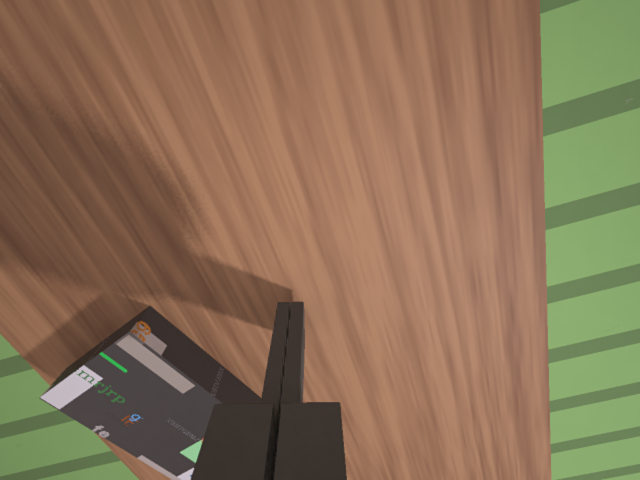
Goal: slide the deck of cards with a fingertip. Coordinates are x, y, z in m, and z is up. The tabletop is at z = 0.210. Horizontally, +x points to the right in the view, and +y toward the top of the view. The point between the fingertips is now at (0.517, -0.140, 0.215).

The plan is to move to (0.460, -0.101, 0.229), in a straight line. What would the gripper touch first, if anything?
Nothing
